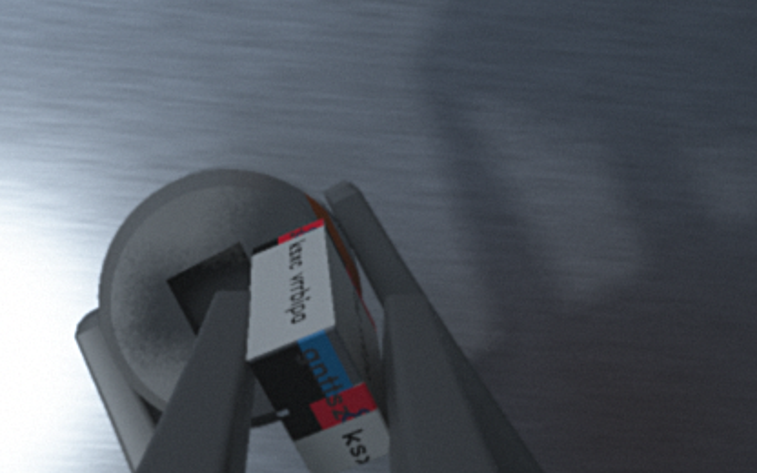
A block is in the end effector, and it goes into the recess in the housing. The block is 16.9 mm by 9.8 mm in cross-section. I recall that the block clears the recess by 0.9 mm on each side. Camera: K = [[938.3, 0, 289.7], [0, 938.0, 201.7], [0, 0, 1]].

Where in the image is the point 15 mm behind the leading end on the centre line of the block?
[319, 346]
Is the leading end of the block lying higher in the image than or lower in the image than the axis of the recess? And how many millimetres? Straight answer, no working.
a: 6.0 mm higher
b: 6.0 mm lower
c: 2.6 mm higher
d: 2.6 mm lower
a
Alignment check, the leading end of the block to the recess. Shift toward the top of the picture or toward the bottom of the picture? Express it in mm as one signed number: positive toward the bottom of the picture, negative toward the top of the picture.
6.0
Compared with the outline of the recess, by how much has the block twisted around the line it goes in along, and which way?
Clockwise, 2°.
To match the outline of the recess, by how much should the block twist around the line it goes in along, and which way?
Anticlockwise, 2°.
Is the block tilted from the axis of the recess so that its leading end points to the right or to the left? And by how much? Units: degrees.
1° left
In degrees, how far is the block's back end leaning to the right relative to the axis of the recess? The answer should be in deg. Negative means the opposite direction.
1
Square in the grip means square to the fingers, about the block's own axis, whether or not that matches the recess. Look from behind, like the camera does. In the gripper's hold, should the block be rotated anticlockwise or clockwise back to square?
It should be rotated clockwise by 25 degrees.
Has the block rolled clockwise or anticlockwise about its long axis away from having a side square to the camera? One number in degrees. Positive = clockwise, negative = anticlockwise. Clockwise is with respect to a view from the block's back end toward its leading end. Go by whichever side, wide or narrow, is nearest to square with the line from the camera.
-20
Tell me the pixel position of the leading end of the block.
[314, 286]
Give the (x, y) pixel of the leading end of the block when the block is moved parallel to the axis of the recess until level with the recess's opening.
[313, 277]
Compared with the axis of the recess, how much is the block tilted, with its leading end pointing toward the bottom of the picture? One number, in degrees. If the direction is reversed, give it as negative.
-18
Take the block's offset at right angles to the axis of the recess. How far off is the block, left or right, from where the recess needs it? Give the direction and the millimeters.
11.0 mm right
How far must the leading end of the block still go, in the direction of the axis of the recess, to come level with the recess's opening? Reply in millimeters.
Hard to tell from nearly end-on: roughly 0 to 15 mm. A side view would settle it.
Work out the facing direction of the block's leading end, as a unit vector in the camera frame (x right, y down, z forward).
[-0.01, -0.38, 0.92]
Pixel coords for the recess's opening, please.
[234, 320]
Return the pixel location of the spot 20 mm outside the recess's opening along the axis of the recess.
[223, 355]
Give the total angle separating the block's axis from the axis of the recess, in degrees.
18
